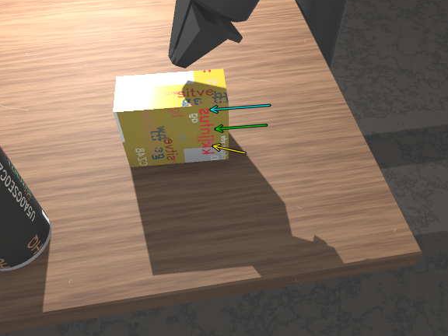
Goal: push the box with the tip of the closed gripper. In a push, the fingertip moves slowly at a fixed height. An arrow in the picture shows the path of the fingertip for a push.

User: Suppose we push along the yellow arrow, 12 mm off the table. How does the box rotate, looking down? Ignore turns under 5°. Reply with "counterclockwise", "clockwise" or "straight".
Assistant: straight
